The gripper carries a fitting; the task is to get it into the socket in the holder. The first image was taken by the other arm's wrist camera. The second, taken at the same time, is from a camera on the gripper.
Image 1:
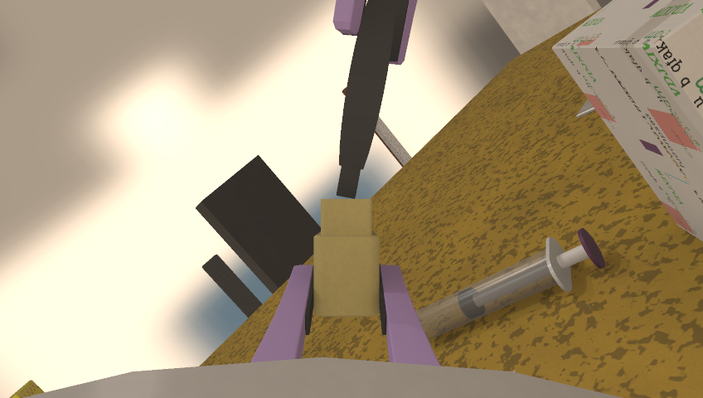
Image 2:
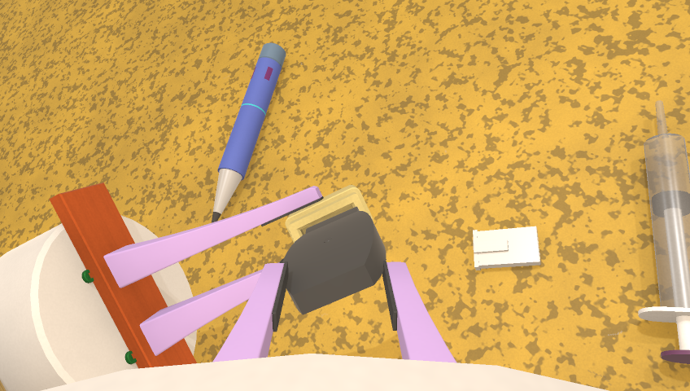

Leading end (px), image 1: [346, 194]
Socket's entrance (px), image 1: [346, 200]
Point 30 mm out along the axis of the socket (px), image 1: [346, 71]
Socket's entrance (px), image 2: [329, 225]
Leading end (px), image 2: [334, 223]
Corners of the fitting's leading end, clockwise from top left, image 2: [307, 227], [356, 206], [361, 218], [313, 239]
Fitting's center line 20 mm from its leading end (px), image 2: [334, 248]
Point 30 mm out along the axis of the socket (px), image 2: [331, 241]
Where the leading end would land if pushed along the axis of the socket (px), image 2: [334, 222]
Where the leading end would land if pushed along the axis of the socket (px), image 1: [346, 200]

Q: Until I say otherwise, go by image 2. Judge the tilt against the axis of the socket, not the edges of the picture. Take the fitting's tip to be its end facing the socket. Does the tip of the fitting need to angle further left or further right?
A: Further left

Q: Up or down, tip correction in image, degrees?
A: Down 12°

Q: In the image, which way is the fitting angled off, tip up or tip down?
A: Tip up

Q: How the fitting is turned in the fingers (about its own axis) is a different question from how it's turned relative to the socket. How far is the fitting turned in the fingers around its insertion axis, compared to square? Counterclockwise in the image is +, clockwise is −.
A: 24°

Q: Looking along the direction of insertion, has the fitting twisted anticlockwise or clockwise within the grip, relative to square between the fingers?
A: anticlockwise

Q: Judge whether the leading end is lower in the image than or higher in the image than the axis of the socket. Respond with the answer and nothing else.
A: Higher

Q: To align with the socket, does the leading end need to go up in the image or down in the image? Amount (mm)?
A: 0.8 mm down

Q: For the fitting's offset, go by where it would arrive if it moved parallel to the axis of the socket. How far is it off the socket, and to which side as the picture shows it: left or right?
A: 1.5 mm to the right

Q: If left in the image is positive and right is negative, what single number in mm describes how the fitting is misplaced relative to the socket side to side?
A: -1.5 mm
